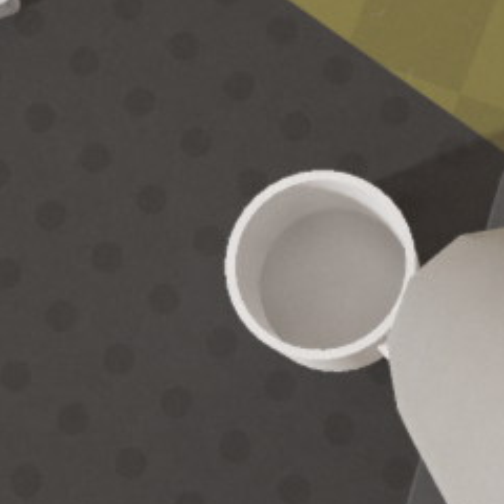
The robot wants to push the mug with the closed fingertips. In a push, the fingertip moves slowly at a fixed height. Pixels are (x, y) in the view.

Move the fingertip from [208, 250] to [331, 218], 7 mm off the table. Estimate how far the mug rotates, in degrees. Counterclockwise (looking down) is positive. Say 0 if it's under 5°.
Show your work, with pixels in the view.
In the view, it goes mostly right.
The center of mass is at [340, 287]. Projected to the push's height, it's at [345, 294].
The push's line passes above the center of mass.
Pushing right, above the center of mass, turns it clockwise.
Answer: -30
